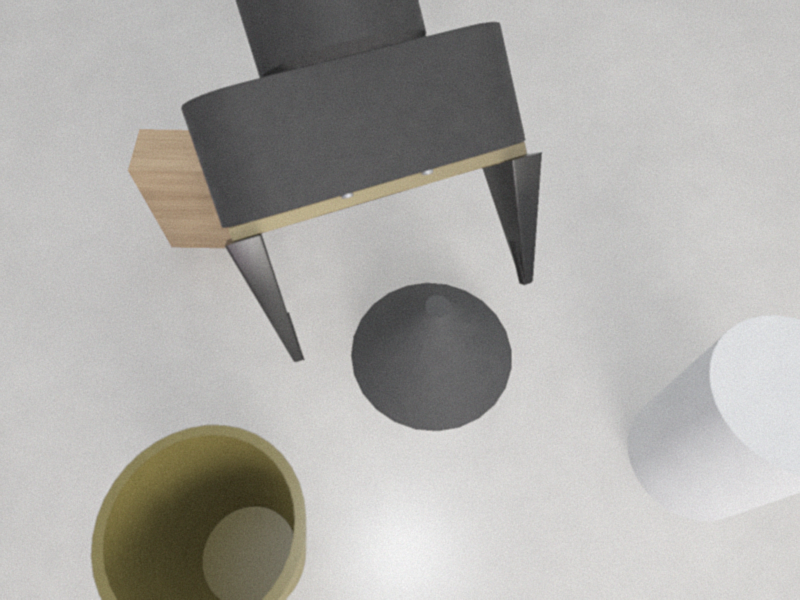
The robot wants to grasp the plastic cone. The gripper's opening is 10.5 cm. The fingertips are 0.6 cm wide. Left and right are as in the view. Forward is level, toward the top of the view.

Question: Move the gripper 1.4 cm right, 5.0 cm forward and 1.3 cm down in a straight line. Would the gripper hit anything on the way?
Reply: No.
